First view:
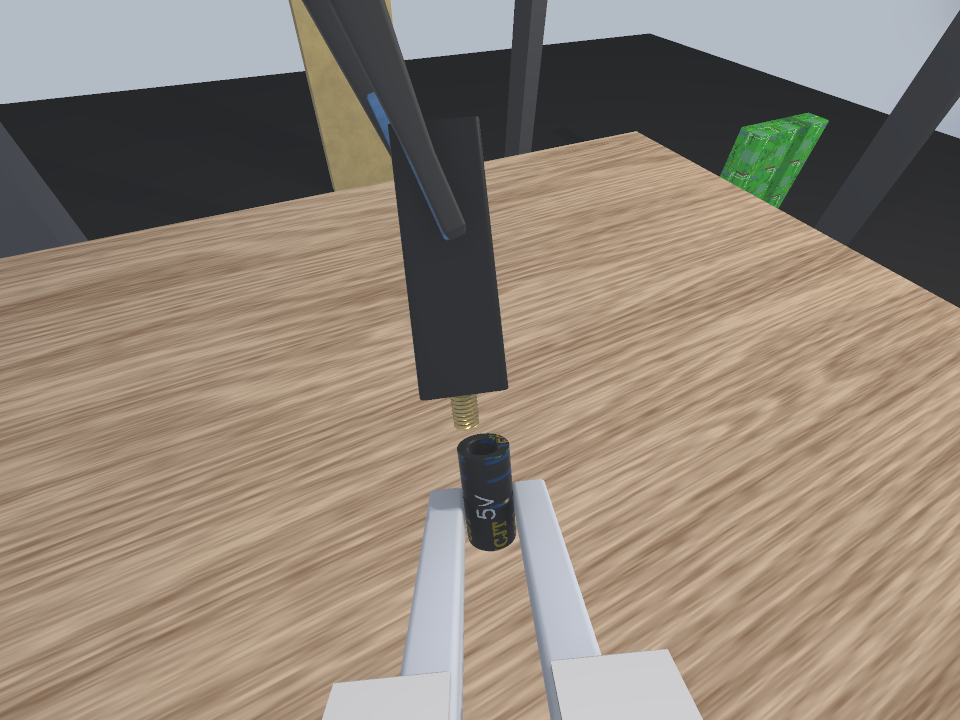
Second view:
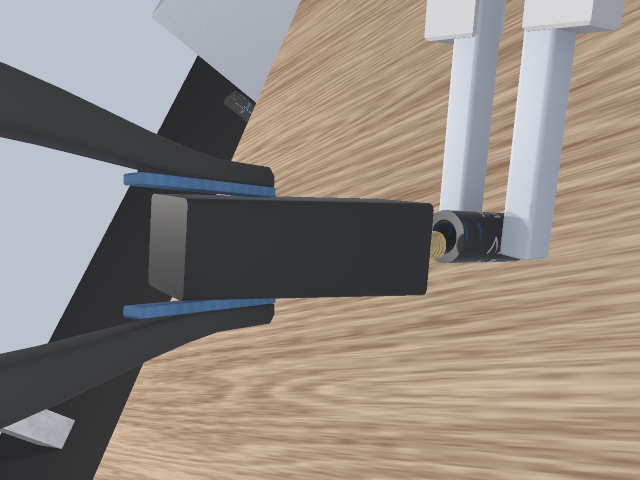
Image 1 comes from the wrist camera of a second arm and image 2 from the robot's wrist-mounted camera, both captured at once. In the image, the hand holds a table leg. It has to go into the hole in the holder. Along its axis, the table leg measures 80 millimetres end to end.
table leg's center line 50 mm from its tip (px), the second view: (288, 244)
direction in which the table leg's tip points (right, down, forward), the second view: [0.82, 0.00, 0.58]
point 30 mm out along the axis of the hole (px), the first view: (473, 352)
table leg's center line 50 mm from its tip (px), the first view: (447, 255)
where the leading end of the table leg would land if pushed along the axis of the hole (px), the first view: (469, 444)
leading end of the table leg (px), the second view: (436, 244)
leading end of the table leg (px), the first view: (466, 424)
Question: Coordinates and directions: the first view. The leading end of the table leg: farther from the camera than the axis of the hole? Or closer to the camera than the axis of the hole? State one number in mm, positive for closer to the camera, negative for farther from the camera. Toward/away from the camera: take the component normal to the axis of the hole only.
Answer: -2
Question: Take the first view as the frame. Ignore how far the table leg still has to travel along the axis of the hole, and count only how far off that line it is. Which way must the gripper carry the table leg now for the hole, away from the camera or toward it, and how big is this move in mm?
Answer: Toward the camera, 2 mm.
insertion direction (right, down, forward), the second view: [0.82, 0.00, 0.58]
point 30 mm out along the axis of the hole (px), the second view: (365, 235)
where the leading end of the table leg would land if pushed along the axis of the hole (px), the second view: (453, 244)
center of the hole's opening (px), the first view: (483, 446)
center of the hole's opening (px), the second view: (443, 236)
